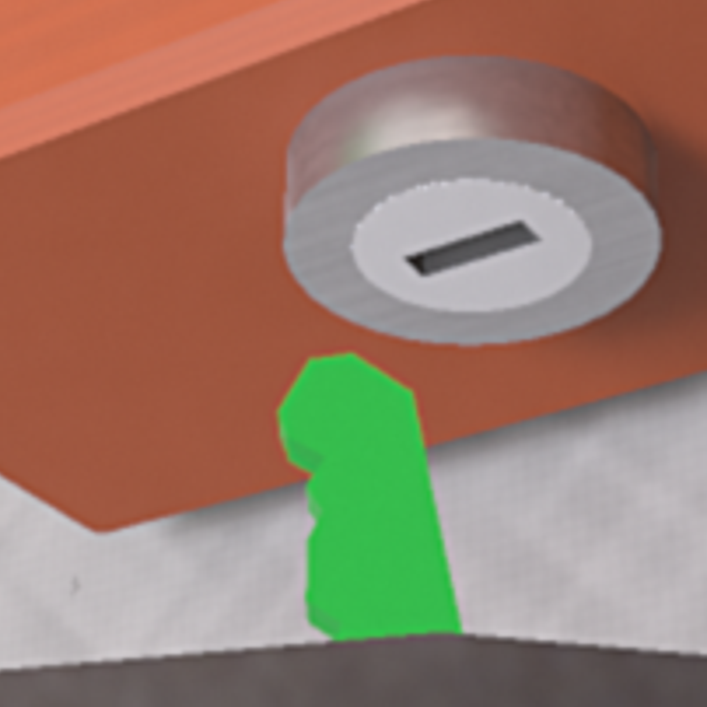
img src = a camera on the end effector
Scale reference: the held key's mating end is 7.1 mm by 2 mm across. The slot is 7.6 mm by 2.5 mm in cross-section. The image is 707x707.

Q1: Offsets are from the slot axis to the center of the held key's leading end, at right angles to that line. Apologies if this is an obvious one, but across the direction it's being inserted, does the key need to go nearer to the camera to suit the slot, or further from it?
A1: further
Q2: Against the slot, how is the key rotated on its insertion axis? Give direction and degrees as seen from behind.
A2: Clockwise 30°
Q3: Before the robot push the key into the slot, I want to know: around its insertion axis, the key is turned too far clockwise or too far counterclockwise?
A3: Too far clockwise
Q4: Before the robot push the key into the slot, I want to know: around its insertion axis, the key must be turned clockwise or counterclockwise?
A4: Counterclockwise
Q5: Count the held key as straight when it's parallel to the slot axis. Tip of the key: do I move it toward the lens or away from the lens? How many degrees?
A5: Toward the lens, 11°
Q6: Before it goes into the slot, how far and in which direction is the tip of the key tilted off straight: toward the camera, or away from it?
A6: 11° away from the camera
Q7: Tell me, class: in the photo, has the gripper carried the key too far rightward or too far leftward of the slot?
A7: It has carried it too far leftward.
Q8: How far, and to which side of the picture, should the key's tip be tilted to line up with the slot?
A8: 10° to the right
